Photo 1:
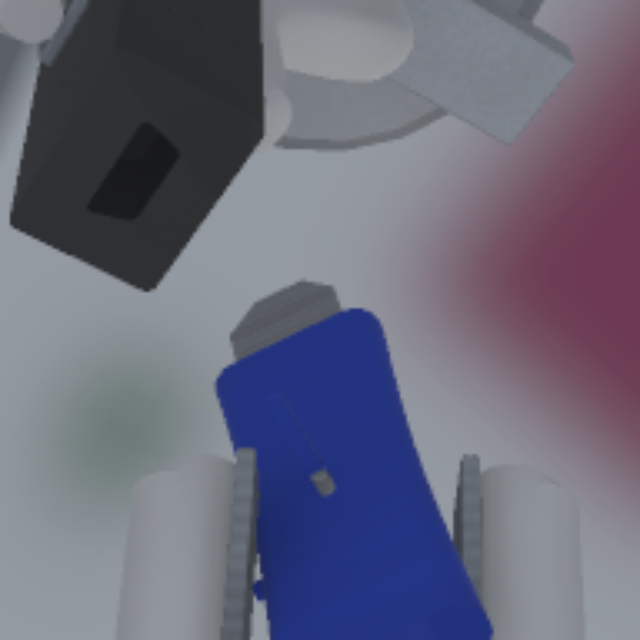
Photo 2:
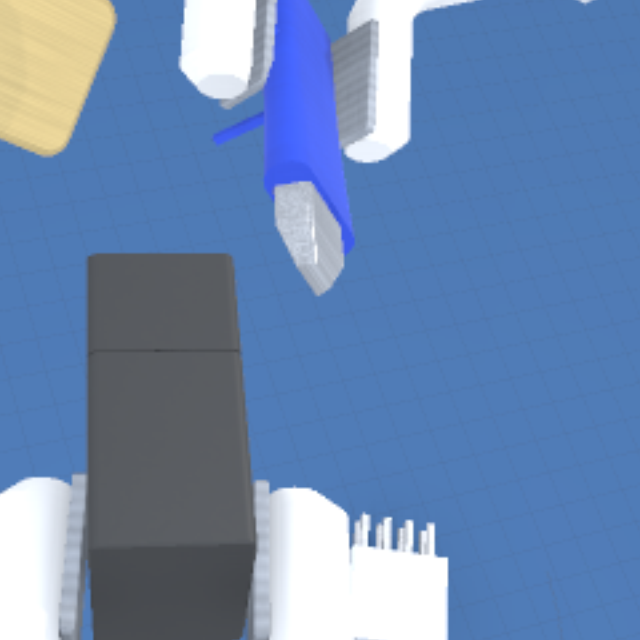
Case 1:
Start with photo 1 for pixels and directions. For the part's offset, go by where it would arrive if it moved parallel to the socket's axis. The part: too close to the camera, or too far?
Too far
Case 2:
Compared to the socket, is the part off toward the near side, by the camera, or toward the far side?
Toward the far side, 9.4 mm.
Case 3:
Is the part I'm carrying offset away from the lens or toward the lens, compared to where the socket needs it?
It's offset away from the lens.
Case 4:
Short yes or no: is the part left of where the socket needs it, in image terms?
No
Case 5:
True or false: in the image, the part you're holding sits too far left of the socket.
False
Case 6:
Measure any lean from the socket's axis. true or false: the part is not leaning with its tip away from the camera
false
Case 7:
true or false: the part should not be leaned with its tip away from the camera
true
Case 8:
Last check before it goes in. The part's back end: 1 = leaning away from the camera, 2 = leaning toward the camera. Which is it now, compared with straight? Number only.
2
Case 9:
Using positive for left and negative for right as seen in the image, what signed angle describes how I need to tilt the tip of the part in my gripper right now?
-6.4°
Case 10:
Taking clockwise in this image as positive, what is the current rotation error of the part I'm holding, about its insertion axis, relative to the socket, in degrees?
+32.3°
